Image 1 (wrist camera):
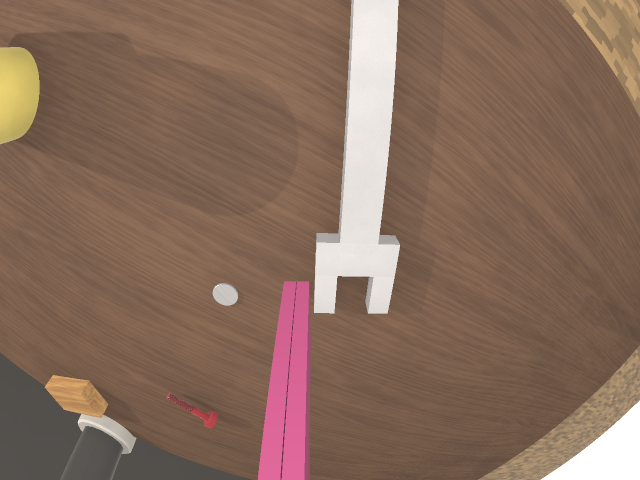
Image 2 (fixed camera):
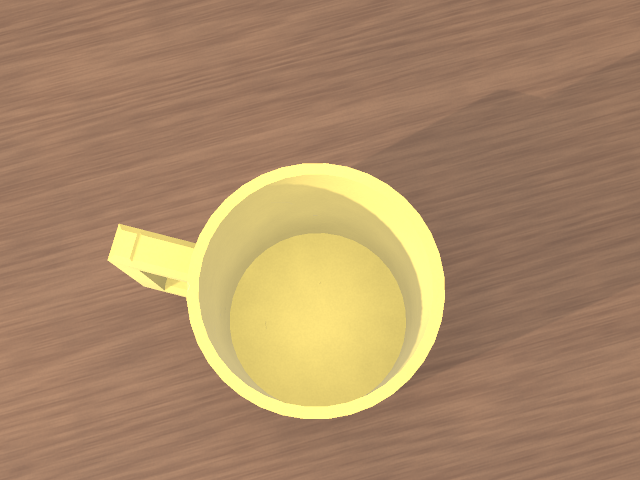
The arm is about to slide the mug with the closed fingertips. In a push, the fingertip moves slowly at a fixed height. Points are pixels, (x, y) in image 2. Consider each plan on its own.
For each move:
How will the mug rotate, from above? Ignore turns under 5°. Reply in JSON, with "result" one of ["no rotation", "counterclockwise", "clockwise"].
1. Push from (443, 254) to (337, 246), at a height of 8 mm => {"result": "counterclockwise"}
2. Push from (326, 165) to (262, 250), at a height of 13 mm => {"result": "counterclockwise"}
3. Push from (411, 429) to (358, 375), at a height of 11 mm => {"result": "no rotation"}
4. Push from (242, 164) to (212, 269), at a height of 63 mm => {"result": "counterclockwise"}
